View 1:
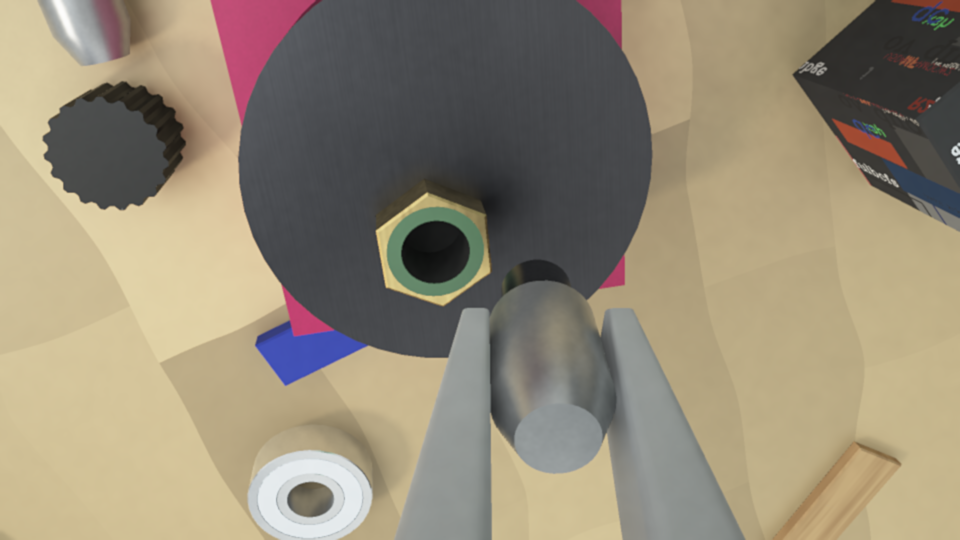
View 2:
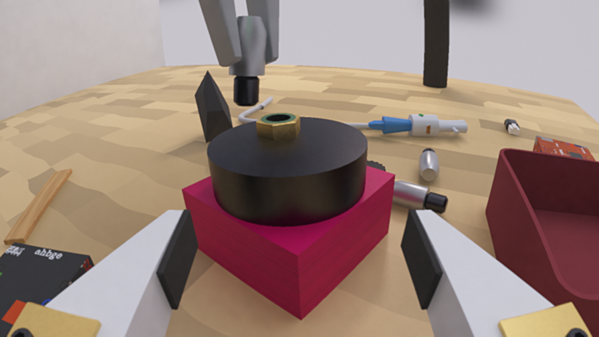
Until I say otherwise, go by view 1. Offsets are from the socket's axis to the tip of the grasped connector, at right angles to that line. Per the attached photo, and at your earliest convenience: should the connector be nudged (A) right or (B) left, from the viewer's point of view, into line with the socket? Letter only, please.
B
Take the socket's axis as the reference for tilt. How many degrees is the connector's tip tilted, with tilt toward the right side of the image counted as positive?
7.6°
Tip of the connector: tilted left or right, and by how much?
Right by 7.6°
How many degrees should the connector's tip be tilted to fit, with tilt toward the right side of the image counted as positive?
-7.6°
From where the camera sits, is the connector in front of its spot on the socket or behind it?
behind
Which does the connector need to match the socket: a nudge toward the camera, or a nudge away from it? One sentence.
It needs a nudge toward the camera.
